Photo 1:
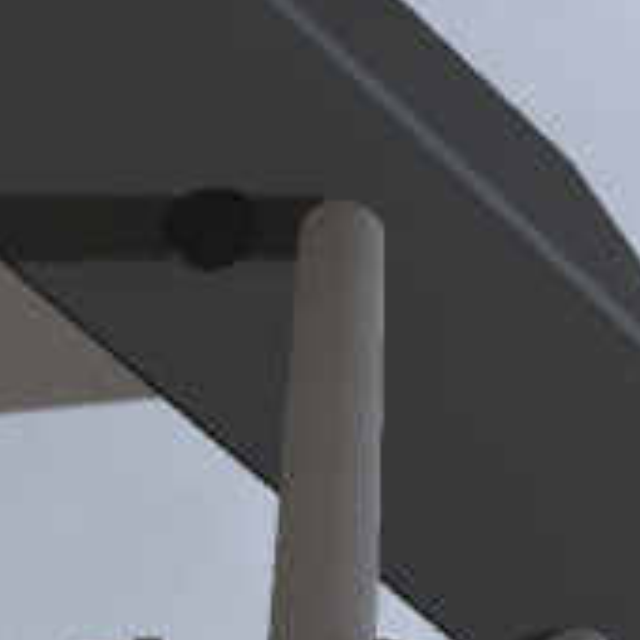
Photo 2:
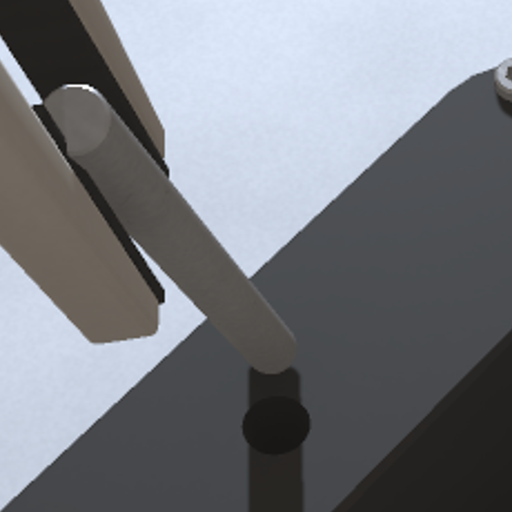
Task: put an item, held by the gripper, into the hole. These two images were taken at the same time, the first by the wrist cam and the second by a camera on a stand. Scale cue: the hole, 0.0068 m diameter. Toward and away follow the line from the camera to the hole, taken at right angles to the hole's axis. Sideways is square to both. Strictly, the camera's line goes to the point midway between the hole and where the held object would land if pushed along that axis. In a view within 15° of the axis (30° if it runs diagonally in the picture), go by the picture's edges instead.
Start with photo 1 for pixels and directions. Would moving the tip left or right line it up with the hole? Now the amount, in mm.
Left, 7 mm

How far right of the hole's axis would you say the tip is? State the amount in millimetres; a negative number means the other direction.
7

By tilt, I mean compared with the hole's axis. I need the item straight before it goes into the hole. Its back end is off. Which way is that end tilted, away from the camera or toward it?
Toward the camera.

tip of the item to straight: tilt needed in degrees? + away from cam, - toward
-14°
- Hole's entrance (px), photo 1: (210, 229)
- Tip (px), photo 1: (342, 234)
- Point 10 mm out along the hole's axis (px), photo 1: (252, 321)
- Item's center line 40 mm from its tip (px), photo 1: (324, 591)
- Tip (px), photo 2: (271, 349)
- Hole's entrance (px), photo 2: (276, 425)
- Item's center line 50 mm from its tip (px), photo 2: (149, 208)
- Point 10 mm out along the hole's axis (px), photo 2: (265, 372)
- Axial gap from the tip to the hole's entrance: 1 mm
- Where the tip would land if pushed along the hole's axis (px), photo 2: (272, 354)
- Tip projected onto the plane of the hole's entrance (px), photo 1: (338, 226)

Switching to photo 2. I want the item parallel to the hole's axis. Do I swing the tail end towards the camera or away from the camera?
Away

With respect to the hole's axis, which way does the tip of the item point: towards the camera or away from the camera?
Away
